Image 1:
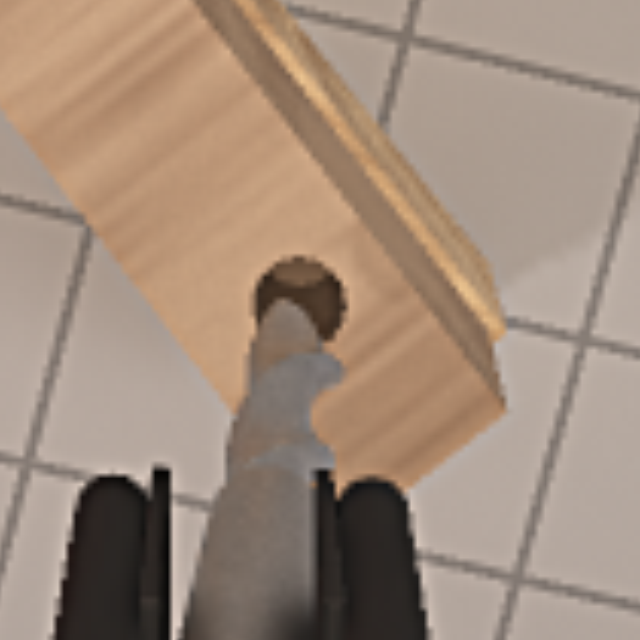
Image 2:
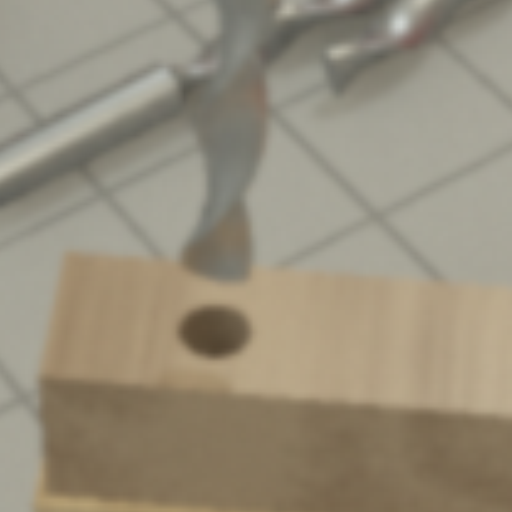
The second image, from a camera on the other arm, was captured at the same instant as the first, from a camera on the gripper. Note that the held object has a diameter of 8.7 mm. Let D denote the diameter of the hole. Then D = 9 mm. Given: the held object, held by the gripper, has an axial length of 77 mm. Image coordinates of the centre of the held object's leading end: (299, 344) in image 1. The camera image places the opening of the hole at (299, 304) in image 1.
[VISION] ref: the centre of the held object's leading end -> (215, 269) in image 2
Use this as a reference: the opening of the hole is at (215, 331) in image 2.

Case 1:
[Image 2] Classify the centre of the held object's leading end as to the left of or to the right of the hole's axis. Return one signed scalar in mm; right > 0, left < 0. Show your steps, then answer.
Leading end at (215, 269), hole at (215, 331)
Gap along the axis ≈ 10.7 mm
Pushed straight in, it lands at (214, 331)
Its miss has a component of 0.2 px left
Scale that way ≈ 8.33 px/mm
Offset = 0.2 / 8.33 = 0.0 mm
=> 0.0
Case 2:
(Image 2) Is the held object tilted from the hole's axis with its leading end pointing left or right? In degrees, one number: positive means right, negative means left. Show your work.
Leading end at (215, 269)
30 mm back along its center line: (235, 77)
If it were straight, that would be at (215, 77)
The difference has a component of 19.8 px right
At about 9.13 px/mm, that's 19.8 / 9.13 = 2.2 mm
Its back end leans asin(2.2 / 30) = 4° that way, so its leading end points left
=> -4
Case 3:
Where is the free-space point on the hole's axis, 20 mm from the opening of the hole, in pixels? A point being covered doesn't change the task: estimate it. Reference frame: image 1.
(298, 382)
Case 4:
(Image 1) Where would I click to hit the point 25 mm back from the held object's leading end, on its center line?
(283, 439)
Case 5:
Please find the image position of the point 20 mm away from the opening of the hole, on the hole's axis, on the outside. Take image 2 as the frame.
(215, 212)
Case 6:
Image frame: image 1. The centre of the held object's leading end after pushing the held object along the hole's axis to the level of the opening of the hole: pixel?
(300, 304)
